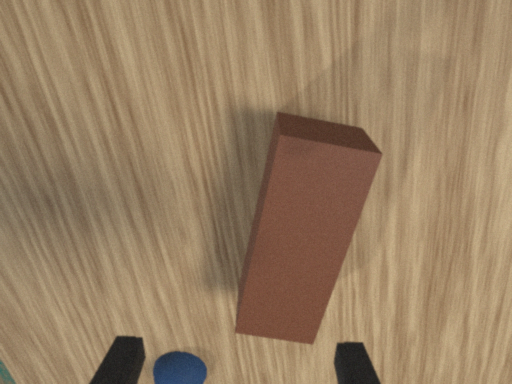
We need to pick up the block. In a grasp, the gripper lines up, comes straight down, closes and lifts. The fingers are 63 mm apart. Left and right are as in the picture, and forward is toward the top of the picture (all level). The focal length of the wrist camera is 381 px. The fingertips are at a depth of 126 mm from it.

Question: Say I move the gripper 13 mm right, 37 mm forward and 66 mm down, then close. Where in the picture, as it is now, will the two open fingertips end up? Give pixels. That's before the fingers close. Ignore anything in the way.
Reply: [203, 166] and [346, 169]

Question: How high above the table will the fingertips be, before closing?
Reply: 24 mm

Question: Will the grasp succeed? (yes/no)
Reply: no
